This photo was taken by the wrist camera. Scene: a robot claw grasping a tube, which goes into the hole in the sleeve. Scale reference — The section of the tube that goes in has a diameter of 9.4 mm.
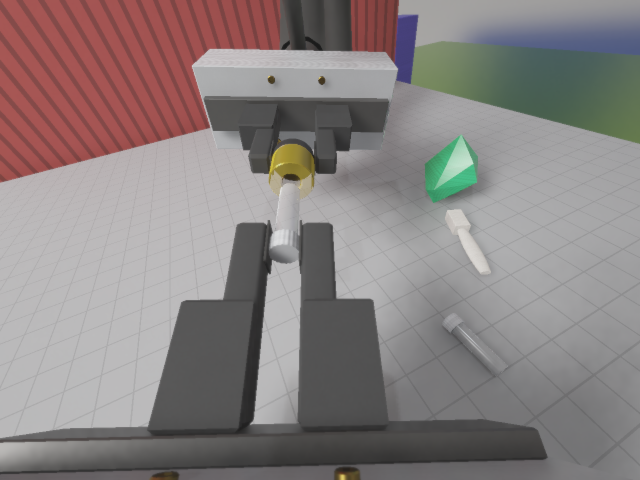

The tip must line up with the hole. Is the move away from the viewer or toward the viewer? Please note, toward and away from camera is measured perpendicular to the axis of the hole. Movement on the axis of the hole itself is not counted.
Away

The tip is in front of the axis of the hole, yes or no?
Yes

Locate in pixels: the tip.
(290, 190)

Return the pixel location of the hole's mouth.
(291, 182)

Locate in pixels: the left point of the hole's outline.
(281, 181)

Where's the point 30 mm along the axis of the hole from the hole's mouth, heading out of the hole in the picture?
(287, 224)

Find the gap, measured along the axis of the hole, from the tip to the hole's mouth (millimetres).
11.0

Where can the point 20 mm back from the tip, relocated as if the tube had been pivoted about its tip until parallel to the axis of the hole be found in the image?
(287, 220)

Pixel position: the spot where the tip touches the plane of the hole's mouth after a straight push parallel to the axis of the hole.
(291, 177)
